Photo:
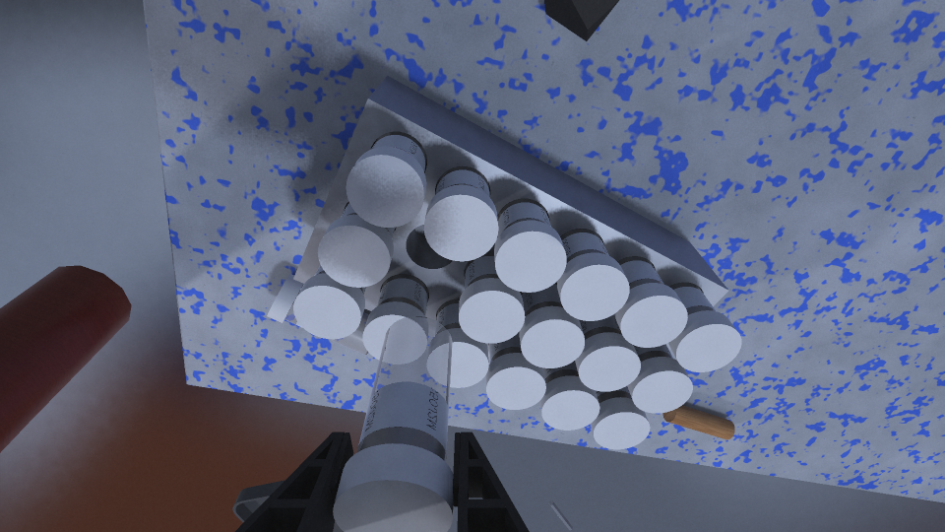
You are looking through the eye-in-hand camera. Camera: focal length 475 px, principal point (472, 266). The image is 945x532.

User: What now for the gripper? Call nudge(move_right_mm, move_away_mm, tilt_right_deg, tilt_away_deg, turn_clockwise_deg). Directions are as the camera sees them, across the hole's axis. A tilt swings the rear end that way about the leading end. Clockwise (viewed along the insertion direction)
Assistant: nudge(-0.3, 0.3, 0, 0, 0)
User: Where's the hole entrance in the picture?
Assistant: (431, 247)
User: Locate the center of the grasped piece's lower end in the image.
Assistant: (418, 341)
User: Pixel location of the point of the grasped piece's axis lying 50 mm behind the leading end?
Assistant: (402, 452)
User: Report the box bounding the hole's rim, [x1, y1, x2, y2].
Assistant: [405, 223, 457, 268]
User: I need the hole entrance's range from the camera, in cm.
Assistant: 24.8 cm
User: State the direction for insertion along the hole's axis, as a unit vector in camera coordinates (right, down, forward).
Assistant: [0.00, -0.52, 0.85]
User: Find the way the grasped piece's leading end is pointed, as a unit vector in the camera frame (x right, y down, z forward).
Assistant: [0.00, -0.52, 0.85]
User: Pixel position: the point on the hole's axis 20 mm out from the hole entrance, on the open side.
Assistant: (428, 267)
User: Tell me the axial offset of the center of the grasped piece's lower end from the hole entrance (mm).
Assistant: 74.6 mm
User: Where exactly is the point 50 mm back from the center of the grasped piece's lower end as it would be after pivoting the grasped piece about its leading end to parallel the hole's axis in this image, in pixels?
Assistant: (402, 452)
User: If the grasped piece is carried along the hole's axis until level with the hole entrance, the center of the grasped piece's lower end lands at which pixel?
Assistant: (432, 246)
